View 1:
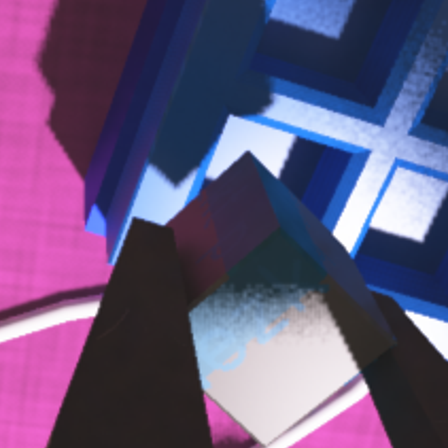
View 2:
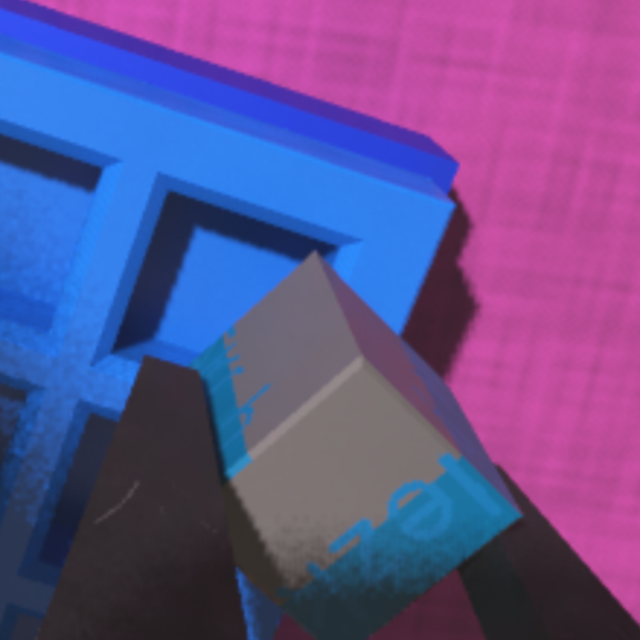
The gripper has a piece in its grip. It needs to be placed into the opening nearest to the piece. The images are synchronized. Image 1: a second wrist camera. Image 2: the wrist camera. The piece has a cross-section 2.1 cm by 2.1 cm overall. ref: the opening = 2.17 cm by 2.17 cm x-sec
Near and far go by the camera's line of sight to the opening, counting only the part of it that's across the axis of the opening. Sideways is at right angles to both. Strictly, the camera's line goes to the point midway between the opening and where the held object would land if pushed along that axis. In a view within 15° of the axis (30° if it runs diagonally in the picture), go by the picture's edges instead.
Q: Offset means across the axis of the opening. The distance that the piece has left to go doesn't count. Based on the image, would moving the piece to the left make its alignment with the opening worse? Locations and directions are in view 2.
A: No

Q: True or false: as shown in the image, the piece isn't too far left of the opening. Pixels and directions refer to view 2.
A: True

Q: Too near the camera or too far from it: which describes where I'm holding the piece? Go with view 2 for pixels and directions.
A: Too far from it.

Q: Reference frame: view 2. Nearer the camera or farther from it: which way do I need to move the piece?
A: Nearer the camera.

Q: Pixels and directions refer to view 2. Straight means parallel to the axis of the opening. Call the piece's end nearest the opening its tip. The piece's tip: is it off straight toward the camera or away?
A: Toward, by 4°.

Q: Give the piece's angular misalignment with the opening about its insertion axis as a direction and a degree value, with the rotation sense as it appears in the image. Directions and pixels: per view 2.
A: clockwise 27 deg

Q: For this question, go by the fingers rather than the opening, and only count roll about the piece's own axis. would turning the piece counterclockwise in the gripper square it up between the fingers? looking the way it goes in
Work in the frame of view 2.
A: yes
